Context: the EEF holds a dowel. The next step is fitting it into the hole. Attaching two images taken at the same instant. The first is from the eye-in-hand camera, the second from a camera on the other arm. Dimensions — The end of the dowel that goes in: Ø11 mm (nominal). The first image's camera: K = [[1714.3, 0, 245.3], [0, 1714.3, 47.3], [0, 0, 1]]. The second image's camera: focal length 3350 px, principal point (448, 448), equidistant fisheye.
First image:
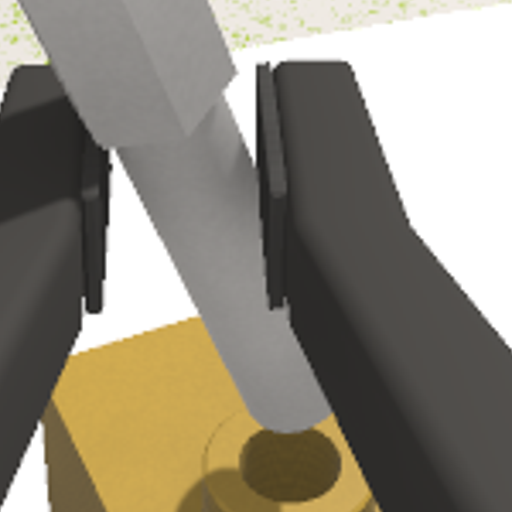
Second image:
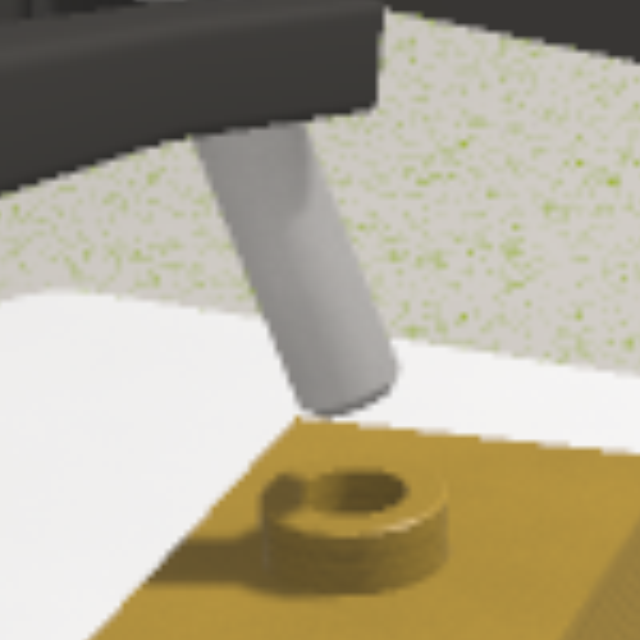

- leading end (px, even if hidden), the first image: (298, 394)
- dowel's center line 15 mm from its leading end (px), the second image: (301, 266)
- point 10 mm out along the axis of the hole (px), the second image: (348, 402)
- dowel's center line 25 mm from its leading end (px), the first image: (231, 254)
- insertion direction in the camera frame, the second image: [0.03, 0.91, 0.41]
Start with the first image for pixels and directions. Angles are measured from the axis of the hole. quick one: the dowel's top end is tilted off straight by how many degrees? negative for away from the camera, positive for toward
+10°
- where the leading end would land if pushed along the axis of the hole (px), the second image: (359, 492)
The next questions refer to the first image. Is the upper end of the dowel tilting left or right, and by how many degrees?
Left, 16 degrees
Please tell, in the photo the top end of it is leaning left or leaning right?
left
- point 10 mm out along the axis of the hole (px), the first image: (292, 399)
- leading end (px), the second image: (354, 399)
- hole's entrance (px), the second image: (353, 492)
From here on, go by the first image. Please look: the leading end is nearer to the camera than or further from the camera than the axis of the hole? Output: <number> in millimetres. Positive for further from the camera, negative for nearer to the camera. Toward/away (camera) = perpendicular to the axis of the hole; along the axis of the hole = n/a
0.3
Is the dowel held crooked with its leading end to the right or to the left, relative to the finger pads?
right
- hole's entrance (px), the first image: (290, 462)
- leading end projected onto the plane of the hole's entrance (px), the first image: (295, 460)
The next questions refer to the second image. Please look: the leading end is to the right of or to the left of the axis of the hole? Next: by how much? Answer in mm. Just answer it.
0.6 mm right
